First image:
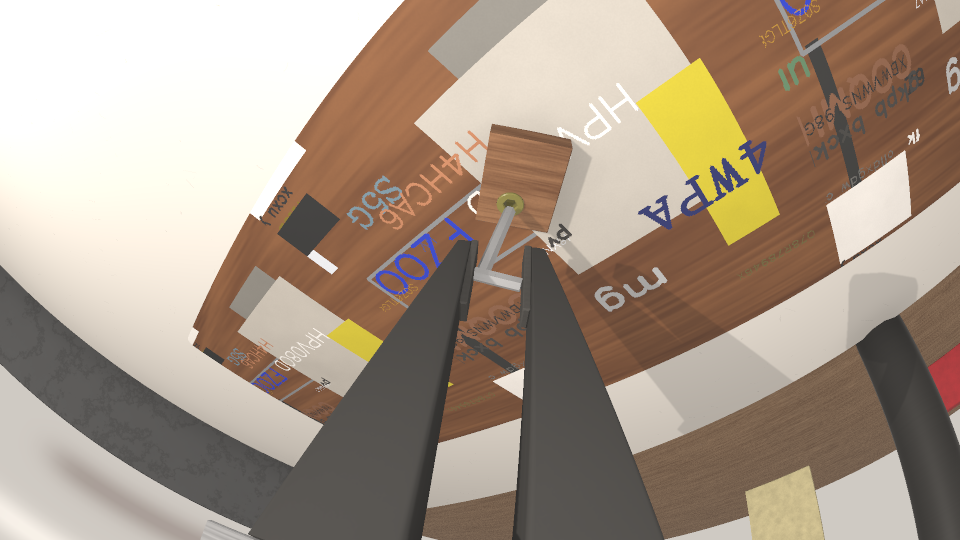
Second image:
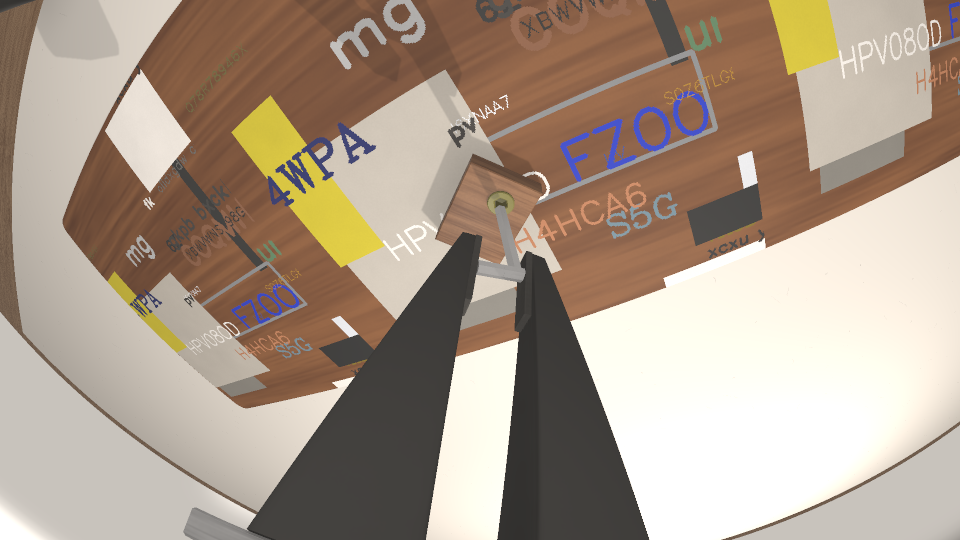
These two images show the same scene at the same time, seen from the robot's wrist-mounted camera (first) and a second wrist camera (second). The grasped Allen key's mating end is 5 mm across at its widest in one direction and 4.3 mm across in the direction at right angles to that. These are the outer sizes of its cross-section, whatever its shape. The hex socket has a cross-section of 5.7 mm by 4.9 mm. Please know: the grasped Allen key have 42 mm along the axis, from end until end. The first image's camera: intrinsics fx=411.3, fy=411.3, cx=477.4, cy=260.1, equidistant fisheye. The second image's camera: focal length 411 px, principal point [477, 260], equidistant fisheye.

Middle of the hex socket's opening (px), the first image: [510, 205]
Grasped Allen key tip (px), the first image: [509, 210]
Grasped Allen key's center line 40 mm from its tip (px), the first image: [481, 275]
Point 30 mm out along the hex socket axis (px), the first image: [506, 251]
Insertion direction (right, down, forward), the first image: [0.11, -0.66, 0.74]
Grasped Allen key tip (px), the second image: [500, 209]
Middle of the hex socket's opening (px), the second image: [500, 204]
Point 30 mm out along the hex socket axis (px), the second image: [496, 245]
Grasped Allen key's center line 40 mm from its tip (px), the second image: [516, 274]
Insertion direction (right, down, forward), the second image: [0.09, -0.61, 0.79]
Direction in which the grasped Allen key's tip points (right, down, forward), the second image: [-0.09, -0.64, 0.76]
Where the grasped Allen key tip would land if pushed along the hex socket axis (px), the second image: [500, 204]
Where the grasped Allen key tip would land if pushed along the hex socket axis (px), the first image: [510, 204]

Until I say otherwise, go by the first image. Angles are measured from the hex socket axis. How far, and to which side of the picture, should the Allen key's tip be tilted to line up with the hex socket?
11° to the left

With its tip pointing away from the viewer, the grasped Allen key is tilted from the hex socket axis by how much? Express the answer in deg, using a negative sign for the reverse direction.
-1

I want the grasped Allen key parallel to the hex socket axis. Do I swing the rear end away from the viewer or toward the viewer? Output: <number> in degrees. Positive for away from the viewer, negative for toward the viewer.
-1

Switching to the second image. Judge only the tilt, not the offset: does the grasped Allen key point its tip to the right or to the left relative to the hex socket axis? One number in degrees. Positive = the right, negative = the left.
-11

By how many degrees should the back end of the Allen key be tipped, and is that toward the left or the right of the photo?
11°, toward the left.
